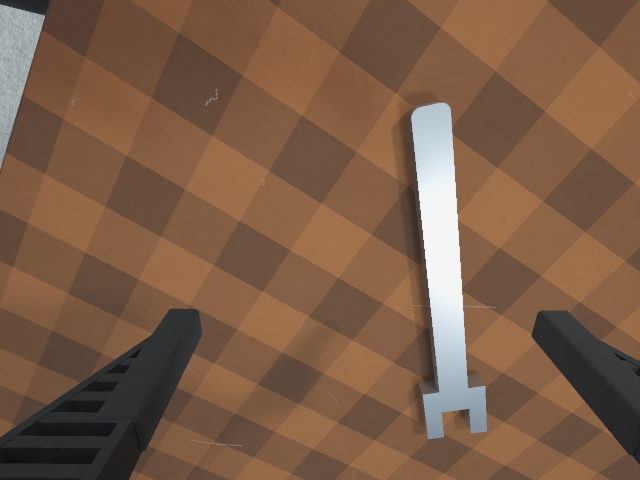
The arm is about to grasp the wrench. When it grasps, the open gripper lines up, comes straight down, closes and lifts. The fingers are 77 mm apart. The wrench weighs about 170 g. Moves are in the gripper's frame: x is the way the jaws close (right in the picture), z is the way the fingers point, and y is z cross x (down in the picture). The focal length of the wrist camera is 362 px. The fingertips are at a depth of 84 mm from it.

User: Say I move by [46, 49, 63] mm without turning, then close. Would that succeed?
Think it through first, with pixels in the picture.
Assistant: Open fingertips: [363, 329] and [537, 330]
Their height above the table: 12 mm
Way in: clear.
Between the pads: nothing. They close 4 mm short of it.
Answer: No
